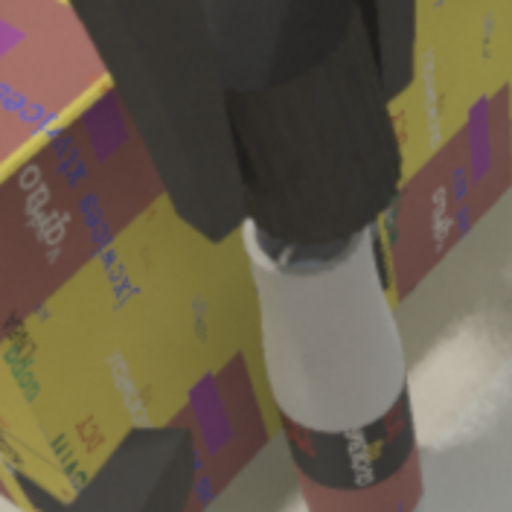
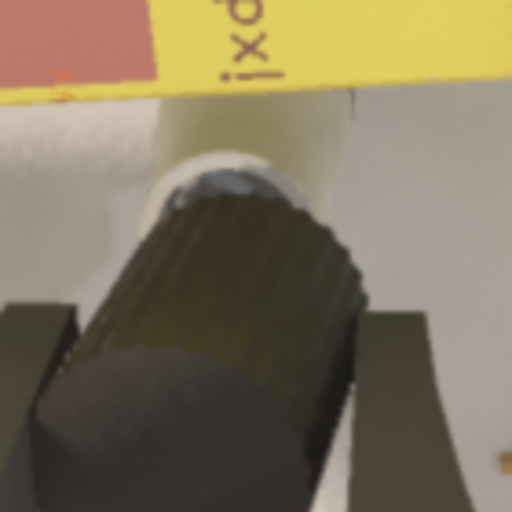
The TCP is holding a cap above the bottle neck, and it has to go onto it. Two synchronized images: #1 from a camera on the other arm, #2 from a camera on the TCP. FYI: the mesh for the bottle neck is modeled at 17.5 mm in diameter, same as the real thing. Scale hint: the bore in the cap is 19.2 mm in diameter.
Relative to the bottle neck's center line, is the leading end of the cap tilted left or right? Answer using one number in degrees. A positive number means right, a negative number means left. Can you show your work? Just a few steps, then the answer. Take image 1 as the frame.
Leading end at [319, 174]
30 mm back along its center line: [261, 21]
If it were straight, that would be at [284, 4]
The difference has a component of 26.7 px left
At about 8.54 px/mm, that's 26.7 / 8.54 = 3.1 mm
Its back end leans asin(3.1 / 30) = 6° that way, so its leading end points right
Answer: 6

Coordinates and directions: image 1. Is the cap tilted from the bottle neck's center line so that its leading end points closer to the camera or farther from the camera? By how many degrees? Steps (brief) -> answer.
If it were straight, the cap would be seen about 42° from end-on
It's seen about 39° from end-on
Its back end leans 42 - 39 = 3° closer to the camera, so its leading end points farther from the camera
Answer: Farther, 3°
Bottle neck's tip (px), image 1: [305, 226]
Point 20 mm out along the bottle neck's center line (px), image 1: [282, 127]
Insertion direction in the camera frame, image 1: [0.01, 0.50, 0.87]
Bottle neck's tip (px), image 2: [229, 238]
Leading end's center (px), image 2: [247, 307]
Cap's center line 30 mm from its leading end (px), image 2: [171, 468]
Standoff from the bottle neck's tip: 10.4 mm
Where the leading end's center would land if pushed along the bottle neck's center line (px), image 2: [256, 260]
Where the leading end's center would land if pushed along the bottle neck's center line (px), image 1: [329, 224]

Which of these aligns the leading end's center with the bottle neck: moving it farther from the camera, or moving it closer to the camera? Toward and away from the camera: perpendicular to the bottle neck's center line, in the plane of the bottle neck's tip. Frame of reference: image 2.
Closer
